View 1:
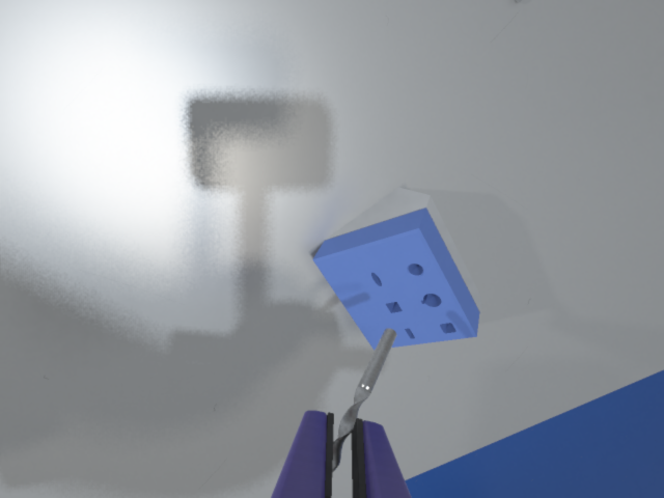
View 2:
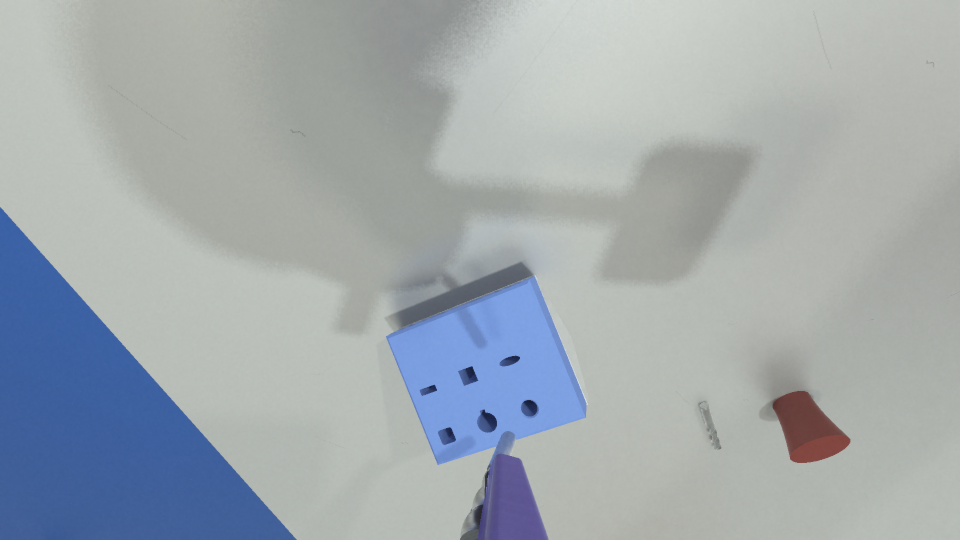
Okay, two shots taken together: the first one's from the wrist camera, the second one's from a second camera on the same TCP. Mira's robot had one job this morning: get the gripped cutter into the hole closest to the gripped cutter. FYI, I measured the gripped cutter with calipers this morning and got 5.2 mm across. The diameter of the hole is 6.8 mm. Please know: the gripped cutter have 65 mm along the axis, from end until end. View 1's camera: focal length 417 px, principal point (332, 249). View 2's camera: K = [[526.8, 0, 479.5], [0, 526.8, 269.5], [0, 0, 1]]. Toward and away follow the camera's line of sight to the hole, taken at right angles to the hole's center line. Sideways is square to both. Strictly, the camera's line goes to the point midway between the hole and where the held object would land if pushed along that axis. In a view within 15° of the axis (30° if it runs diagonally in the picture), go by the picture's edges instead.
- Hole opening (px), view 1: (415, 270)
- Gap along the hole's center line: 37.3 mm
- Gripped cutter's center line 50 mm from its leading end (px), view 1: (339, 443)
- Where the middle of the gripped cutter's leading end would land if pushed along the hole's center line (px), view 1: (410, 273)
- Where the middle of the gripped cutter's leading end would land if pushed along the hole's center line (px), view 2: (524, 402)
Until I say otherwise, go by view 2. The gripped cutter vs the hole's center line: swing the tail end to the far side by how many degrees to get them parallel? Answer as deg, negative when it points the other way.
5
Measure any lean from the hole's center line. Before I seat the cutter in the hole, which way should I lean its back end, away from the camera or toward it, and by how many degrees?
Away from the camera, by 5 degrees.
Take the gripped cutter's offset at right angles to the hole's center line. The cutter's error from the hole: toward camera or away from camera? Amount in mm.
Toward camera, 1.7 mm.
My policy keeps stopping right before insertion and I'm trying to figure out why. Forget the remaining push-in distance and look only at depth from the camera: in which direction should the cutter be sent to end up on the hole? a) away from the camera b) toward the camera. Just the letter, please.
a
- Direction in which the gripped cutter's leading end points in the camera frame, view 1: [0.42, -0.54, 0.73]
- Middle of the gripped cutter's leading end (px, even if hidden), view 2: (508, 438)
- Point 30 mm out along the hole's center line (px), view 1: (400, 316)
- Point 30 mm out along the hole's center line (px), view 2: (517, 437)
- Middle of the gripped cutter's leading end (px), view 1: (390, 332)
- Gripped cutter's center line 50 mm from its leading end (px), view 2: (483, 504)
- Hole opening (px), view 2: (528, 408)
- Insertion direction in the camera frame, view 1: [0.34, -0.58, 0.74]
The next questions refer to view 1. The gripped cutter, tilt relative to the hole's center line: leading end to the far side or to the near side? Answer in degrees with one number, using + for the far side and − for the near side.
1
